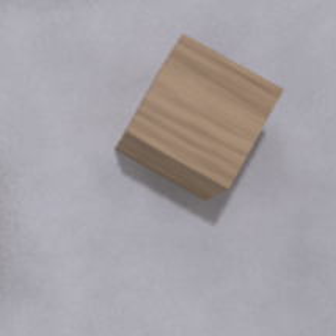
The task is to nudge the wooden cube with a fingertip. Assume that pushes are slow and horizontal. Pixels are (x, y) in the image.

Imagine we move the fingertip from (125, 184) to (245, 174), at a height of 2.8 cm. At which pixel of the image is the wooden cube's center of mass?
(194, 121)

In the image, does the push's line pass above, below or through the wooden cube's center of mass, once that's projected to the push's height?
Below it

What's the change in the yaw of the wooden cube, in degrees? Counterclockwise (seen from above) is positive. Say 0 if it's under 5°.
27
